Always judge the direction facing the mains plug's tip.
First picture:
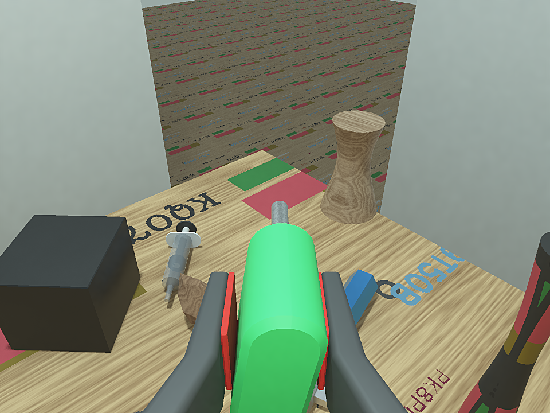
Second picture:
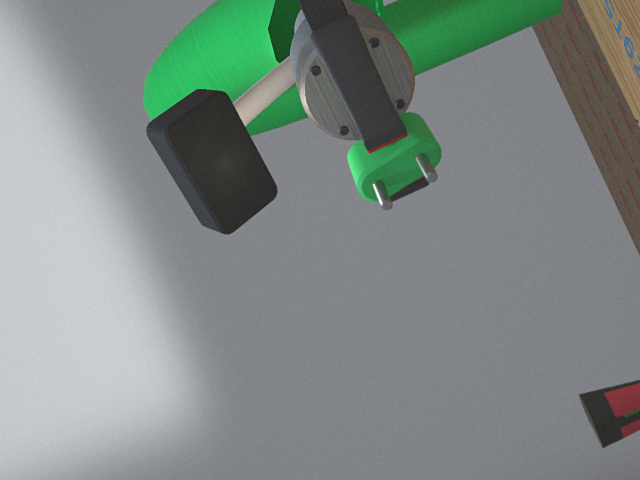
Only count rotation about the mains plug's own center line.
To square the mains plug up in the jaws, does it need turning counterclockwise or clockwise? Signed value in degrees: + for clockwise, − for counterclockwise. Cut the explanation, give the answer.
9
